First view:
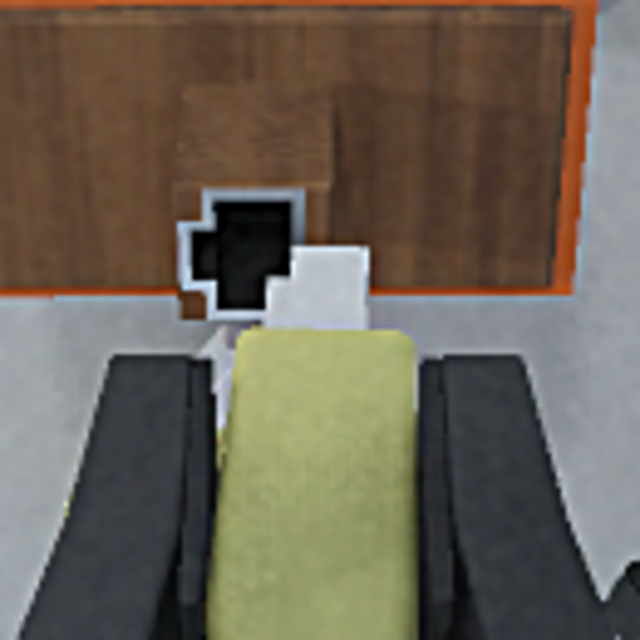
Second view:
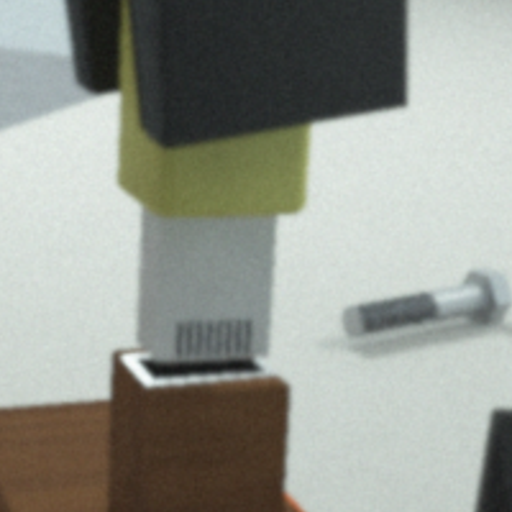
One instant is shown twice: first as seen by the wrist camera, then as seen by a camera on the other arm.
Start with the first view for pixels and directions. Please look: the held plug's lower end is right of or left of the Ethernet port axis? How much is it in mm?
6.9 mm right

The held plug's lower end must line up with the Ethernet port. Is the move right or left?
Left

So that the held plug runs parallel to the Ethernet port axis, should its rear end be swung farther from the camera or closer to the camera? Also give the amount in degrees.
1 degree farther

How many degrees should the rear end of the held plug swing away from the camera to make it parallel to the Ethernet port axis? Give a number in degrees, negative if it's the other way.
1

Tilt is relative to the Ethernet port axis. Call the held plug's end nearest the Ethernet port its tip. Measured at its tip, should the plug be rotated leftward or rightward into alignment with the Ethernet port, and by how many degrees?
Leftward, 2°

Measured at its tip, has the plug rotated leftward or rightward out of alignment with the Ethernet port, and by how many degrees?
Rightward, 2°

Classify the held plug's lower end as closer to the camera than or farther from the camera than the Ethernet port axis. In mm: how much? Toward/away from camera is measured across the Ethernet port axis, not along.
2.0 mm farther

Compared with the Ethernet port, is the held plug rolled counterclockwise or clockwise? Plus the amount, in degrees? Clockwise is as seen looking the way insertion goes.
0 degrees
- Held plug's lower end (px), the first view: [330, 300]
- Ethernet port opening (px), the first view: [254, 255]
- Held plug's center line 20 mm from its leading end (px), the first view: [323, 438]
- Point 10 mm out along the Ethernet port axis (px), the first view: [251, 319]
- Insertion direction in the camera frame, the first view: [0.00, -0.60, 0.80]
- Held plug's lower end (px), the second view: [201, 351]
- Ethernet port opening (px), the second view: [199, 365]
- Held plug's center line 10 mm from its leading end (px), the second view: [207, 251]
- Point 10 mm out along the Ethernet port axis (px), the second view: [203, 271]
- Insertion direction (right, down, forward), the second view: [-0.03, 0.94, 0.35]
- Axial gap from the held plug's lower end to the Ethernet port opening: 4.0 mm
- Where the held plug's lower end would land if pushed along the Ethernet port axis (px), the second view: [200, 389]
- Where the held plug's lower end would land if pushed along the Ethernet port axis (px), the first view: [330, 275]

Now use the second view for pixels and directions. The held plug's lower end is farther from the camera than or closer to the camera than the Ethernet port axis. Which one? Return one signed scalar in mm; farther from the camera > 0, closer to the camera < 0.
-7.2

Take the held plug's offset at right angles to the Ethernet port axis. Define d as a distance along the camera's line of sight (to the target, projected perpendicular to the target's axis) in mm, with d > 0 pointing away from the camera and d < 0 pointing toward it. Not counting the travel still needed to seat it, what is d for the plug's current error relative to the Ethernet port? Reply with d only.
-7.2
